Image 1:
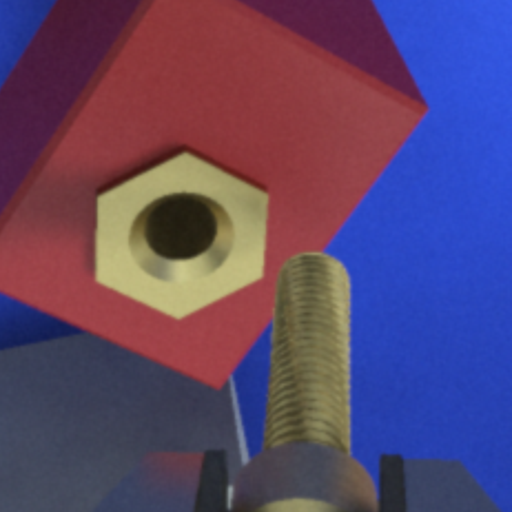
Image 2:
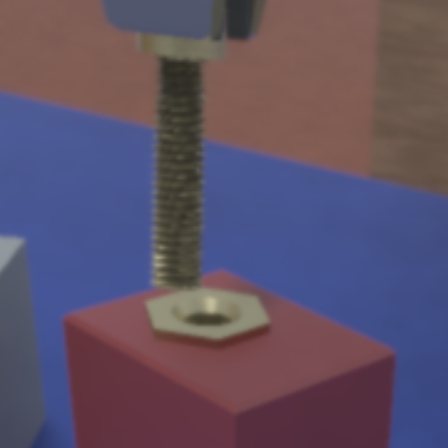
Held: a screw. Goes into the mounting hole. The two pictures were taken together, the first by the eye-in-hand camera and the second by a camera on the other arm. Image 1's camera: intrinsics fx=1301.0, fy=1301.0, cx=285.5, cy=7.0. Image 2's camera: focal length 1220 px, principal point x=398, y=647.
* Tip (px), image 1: x=313, y=280
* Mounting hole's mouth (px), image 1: x=181, y=238
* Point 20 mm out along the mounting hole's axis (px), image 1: x=195, y=348
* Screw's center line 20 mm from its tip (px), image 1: x=308, y=403
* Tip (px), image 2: x=176, y=286
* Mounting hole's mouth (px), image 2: x=207, y=311
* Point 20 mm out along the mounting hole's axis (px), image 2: x=203, y=190
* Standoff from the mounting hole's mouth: 9.4 mm
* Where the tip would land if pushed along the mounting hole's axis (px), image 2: x=179, y=343
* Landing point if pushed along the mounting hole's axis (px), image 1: x=300, y=232
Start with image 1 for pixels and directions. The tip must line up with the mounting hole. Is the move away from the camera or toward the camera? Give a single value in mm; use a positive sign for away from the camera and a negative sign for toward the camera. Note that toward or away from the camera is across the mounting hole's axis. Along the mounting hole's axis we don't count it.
-2.6
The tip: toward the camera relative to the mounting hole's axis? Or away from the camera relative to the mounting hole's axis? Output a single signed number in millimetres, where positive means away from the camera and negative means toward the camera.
2.6
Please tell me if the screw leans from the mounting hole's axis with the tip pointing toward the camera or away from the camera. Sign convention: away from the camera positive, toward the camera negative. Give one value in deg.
2
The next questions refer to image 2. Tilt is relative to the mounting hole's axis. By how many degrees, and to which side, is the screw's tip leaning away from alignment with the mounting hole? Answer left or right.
3 degrees, left
